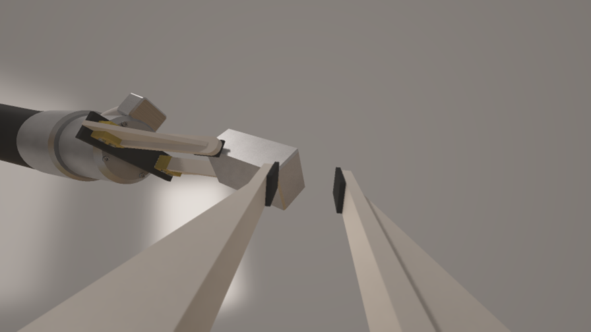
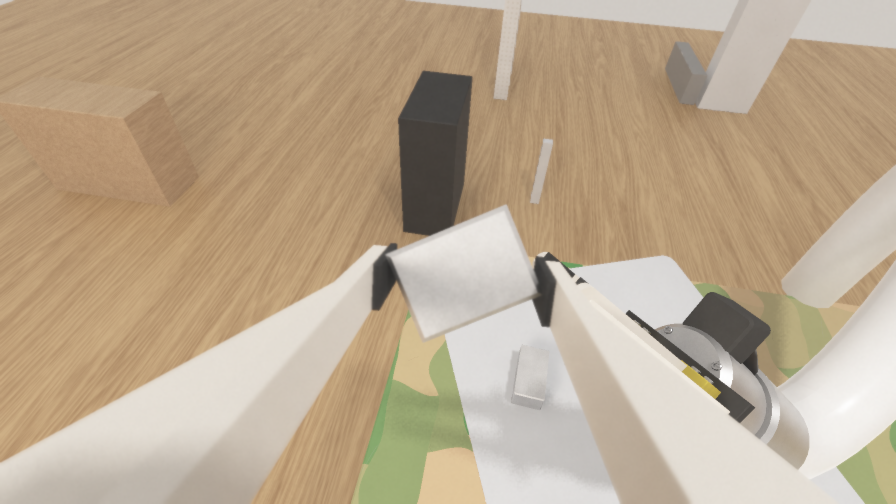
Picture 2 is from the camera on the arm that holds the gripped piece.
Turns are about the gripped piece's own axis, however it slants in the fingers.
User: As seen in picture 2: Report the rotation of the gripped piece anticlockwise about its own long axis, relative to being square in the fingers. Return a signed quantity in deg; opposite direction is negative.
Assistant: +27.6
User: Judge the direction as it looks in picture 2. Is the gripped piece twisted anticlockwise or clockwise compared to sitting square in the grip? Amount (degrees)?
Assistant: 27.6° anticlockwise
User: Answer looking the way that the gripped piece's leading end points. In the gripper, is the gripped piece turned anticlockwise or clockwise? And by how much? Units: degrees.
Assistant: 27.6° anticlockwise
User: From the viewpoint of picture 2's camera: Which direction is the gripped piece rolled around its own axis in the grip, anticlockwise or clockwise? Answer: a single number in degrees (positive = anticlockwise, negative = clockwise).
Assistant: +27.6
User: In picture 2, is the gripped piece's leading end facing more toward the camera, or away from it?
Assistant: Away
